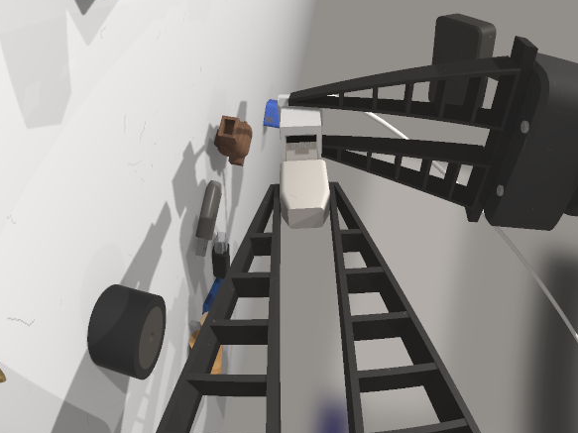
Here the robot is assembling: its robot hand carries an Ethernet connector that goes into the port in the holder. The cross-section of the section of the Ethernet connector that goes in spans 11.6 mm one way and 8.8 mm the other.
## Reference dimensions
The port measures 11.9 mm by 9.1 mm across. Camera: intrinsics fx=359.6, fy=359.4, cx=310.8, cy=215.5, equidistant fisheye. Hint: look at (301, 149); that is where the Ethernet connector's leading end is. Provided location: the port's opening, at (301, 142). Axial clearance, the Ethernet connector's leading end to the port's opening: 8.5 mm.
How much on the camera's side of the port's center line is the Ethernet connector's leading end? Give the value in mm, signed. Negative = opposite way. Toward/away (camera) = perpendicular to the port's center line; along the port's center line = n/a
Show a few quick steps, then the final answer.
Tip at (301, 149), port at (301, 142)
Gap along the axis ≈ 8.5 mm
Pushed straight in, it lands at (301, 136)
Its miss has a component of 5.6 px nearer to the camera
Scale that way ≈ 2.08 px/mm
Offset = 5.6 / 2.08 = 2.7 mm
Final answer: 2.7

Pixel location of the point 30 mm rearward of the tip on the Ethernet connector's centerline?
(305, 204)

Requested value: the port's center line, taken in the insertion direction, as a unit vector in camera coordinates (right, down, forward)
[-0.04, -0.72, 0.70]

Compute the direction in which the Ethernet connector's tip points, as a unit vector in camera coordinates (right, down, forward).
[-0.06, -0.71, 0.70]

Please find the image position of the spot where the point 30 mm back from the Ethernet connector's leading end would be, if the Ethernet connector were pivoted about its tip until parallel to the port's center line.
(303, 204)

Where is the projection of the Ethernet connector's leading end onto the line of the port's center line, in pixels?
(301, 154)

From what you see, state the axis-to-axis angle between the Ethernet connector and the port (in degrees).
1°
